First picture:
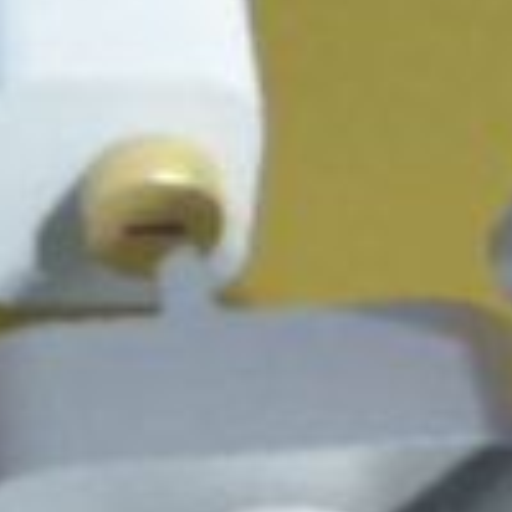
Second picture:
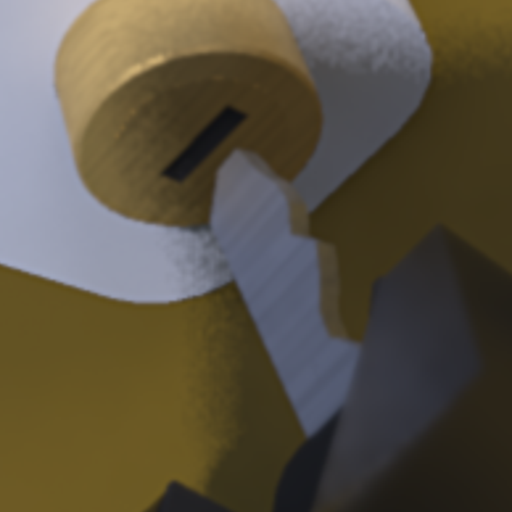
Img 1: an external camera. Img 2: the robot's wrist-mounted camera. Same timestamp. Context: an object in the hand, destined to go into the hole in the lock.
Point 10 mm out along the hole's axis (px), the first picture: (161, 277)
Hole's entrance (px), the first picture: (155, 229)
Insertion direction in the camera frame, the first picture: [-0.05, -0.80, 0.60]
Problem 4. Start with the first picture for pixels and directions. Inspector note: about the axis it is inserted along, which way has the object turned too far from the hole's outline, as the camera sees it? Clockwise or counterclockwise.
counterclockwise
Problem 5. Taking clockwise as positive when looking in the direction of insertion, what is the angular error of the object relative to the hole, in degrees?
-5°
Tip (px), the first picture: (184, 250)
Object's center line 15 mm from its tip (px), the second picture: (308, 309)
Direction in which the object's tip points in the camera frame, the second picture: [-0.43, -0.79, 0.43]
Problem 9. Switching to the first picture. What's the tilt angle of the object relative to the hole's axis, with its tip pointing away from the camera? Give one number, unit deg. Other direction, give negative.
-7
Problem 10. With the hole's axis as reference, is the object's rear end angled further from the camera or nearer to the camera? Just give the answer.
Further
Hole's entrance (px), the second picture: (203, 144)
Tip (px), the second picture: (237, 162)
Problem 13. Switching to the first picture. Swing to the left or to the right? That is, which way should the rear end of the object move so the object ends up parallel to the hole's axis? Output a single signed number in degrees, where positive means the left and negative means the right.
0
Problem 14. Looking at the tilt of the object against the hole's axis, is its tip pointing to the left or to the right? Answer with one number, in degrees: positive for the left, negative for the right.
0
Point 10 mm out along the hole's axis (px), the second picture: (232, 233)
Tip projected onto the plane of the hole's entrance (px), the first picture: (180, 222)
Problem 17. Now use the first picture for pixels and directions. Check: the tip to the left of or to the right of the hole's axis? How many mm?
Right, 4 mm
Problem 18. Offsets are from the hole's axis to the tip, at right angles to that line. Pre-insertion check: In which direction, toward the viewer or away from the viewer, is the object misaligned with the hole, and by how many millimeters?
Toward the viewer, 1 mm
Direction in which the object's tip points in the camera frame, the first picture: [-0.07, -0.87, 0.50]
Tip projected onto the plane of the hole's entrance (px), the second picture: (219, 110)
